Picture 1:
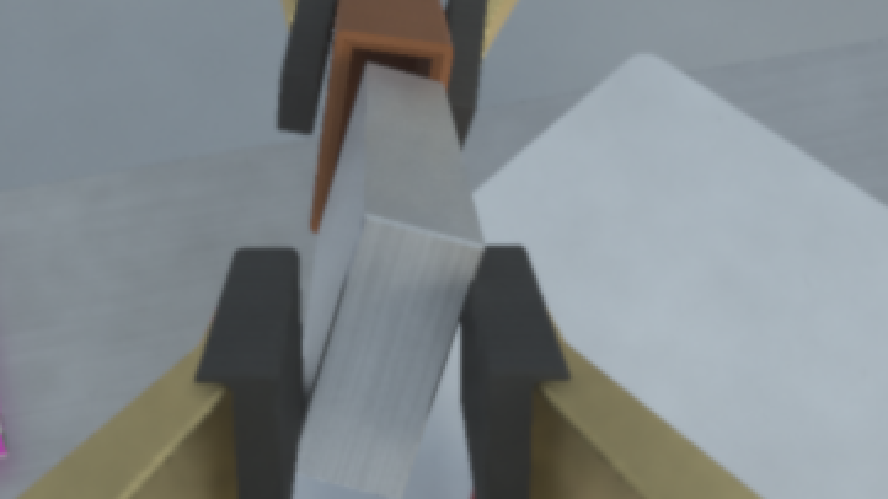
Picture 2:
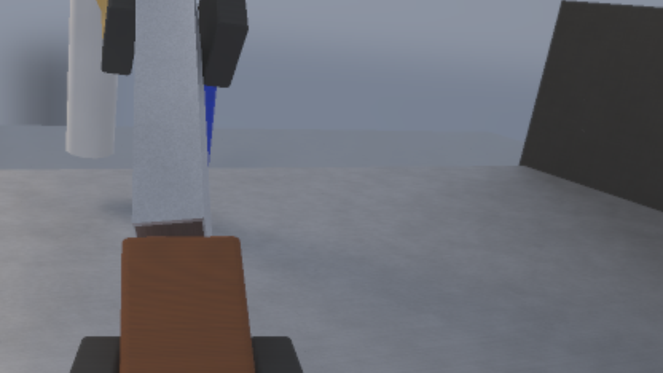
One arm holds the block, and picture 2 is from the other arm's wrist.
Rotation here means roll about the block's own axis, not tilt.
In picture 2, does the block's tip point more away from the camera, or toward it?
Toward
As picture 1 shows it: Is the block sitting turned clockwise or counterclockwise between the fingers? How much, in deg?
Clockwise, 17°
